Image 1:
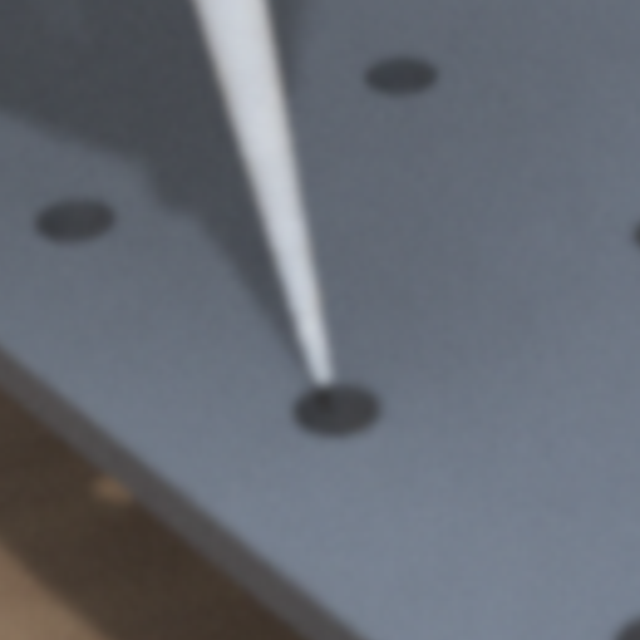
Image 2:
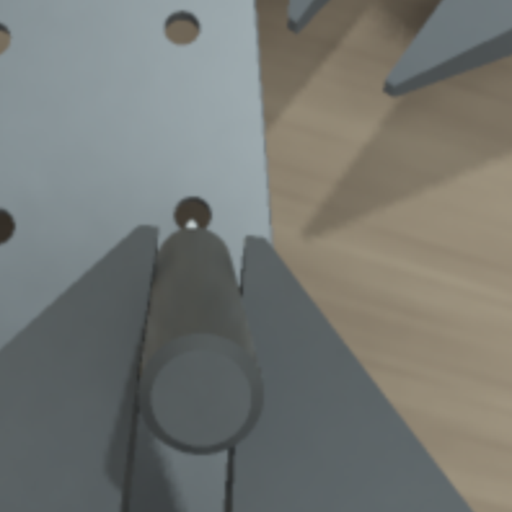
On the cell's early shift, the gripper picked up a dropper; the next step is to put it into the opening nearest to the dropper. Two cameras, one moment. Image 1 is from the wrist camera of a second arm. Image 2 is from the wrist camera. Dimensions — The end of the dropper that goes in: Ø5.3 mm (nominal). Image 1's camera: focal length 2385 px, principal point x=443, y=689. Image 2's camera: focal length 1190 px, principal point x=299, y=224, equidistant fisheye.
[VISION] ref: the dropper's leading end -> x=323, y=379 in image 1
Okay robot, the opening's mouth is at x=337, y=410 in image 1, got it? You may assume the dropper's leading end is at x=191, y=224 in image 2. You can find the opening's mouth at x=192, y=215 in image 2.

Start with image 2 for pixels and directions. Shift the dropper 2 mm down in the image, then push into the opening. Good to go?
Not yet. That move goes the wrong way. Tilt the dropper's top 17° up in the image, pivoting on its bottom. Shift the dropper 2 mm up in the image. Then push it straight in.
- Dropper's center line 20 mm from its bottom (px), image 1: x=248, y=74
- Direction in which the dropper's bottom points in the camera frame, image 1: [0.20, 0.86, 0.48]
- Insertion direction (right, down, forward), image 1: [0.03, 0.72, 0.69]
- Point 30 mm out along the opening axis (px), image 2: x=195, y=172
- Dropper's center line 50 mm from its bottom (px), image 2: x=194, y=283
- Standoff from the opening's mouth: 1 mm
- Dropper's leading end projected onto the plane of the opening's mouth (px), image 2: x=191, y=226
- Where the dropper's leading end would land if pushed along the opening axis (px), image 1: x=324, y=396
